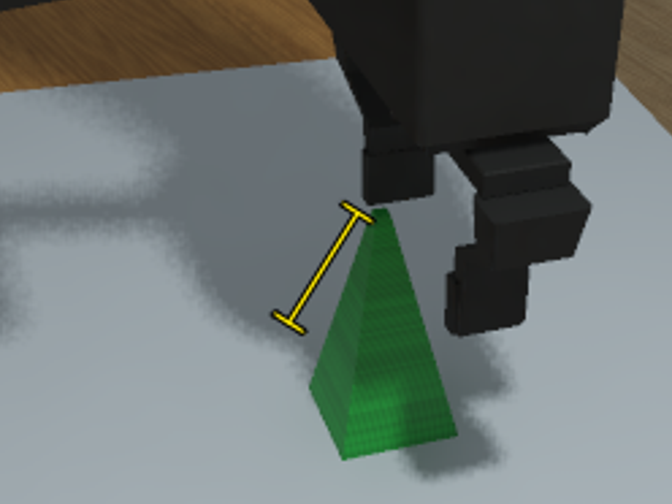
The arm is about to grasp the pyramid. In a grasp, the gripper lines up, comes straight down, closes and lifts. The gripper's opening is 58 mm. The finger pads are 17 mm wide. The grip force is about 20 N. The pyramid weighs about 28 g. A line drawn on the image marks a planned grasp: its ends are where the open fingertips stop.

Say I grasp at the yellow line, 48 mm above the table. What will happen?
It slips out as the fingers close.
